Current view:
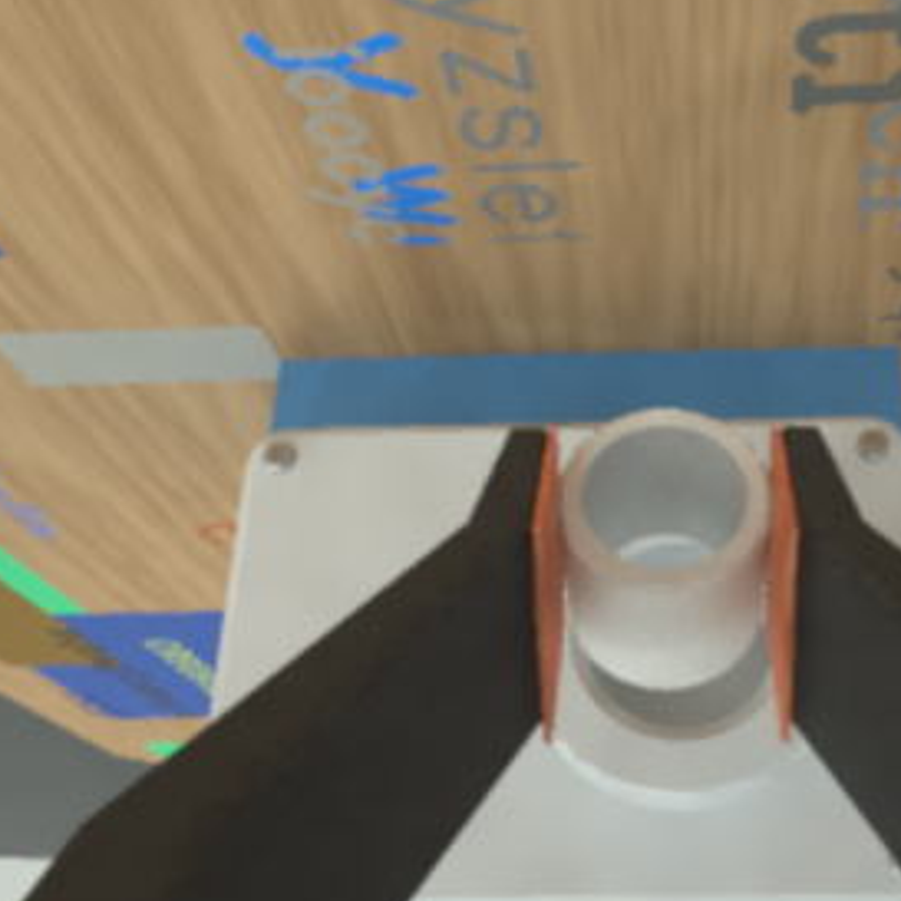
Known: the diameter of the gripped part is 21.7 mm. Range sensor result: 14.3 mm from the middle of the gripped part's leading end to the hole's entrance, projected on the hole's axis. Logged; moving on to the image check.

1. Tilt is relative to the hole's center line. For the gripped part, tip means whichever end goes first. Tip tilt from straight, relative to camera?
9° toward the camera.
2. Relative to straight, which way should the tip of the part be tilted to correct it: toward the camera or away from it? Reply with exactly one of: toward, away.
away
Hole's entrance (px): (680, 627)
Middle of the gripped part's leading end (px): (665, 599)
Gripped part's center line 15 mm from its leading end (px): (665, 531)
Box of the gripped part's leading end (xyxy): [569, 517, 761, 688]
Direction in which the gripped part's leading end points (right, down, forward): [0.01, 0.59, 0.81]
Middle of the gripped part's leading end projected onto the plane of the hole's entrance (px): (668, 637)
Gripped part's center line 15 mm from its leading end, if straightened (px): (661, 551)
